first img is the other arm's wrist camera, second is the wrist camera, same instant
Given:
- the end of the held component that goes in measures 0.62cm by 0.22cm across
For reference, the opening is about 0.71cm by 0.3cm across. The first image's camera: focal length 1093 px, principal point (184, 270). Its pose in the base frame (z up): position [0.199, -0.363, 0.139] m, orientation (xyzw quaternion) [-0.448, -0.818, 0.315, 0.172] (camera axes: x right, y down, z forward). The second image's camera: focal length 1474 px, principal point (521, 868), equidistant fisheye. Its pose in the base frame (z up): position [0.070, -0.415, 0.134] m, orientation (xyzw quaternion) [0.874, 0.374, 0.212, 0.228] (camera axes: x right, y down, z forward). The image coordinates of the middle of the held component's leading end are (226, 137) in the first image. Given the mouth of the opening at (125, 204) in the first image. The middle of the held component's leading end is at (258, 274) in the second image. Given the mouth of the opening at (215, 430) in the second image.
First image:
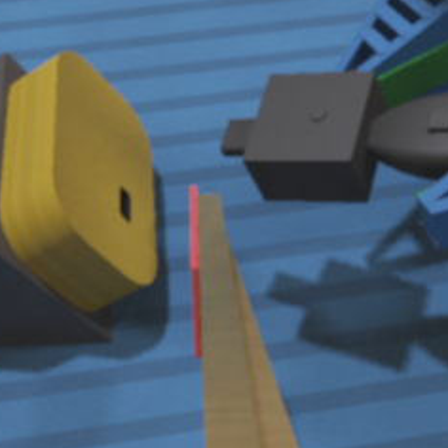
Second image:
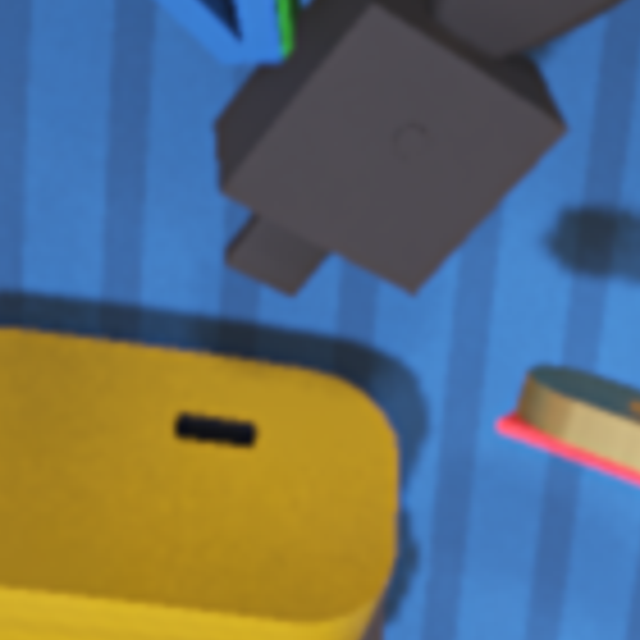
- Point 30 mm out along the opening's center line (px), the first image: (282, 117)
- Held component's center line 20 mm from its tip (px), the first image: (351, 137)
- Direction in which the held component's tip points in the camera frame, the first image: [-0.89, -0.05, 0.46]
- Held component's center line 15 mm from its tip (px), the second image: (385, 121)
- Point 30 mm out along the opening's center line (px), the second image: (284, 170)
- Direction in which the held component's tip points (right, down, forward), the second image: [-0.65, 0.51, 0.57]
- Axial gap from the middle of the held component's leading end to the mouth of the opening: 21.1 mm
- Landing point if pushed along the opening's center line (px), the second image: (213, 446)
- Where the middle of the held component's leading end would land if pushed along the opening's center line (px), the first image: (118, 198)
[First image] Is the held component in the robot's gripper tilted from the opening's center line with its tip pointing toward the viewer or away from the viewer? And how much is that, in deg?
Away, 10°
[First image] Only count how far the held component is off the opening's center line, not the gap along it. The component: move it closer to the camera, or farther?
Farther
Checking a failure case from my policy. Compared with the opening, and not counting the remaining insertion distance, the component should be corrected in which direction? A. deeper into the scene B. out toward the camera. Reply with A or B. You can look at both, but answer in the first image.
A
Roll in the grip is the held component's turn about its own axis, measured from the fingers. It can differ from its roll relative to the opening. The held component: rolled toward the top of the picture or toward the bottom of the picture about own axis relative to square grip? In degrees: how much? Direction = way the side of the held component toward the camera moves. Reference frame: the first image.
Down, 15°
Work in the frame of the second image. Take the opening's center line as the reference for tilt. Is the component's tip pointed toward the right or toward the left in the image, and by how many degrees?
Toward the left, 21°
